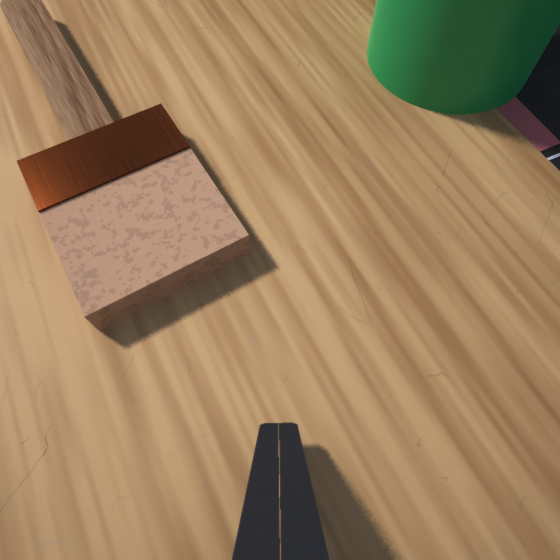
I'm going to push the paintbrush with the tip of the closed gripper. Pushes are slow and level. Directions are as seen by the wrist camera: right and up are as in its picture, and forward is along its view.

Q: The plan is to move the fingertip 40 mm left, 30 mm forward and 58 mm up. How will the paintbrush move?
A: It slides along with almost no turn.

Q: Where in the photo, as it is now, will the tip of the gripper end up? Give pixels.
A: [165, 232]

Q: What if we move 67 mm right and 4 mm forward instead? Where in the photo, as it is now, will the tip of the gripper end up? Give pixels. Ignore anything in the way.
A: [511, 424]

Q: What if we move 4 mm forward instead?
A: [278, 424]

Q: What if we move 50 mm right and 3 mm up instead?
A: [456, 417]
